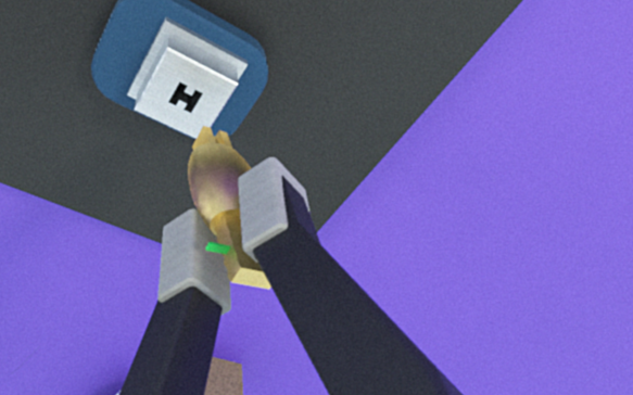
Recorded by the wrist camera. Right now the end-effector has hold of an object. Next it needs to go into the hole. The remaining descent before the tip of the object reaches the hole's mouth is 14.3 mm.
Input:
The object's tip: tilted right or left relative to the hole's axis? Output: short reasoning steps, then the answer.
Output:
Tip at [209, 139]
30 mm back along its center line: [236, 221]
If it were straight, that would be at [208, 222]
The difference has a component of 27.7 px right
At about 5.0 px/mm, that's 27.7 / 5.0 = 5.5 mm
Its rear end leans asin(5.5 / 30) = 11° that way, so its tip points left
Answer: Left
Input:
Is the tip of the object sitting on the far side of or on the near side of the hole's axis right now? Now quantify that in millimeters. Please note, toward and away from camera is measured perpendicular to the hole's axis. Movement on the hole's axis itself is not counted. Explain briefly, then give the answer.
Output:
Tip at [209, 139], hole at [185, 97]
Gap along the axis ≈ 14.3 mm
Pushed straight in, it lands at [209, 108]
Its miss has a component of 9.0 px to the far side
Scale that way ≈ 3.49 px/mm
Offset = 9.0 / 3.49 = 2.6 mm
Answer: Far side, 2.6 mm
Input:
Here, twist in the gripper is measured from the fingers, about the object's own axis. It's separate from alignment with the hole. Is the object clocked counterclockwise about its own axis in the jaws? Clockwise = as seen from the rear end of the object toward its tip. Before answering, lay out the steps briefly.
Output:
Across its tip, its midline runs from [197, 135] to [220, 142]
Square in the fingers, that would run from [200, 131] to [217, 146]
So it's rolled about 24° counterclockwise
Answer: Yes
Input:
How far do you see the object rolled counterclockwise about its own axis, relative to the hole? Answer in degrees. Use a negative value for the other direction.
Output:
3
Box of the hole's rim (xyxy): [168, 83, 202, 112]
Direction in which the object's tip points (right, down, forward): [-0.24, -0.66, 0.71]
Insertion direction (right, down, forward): [-0.05, -0.66, 0.75]
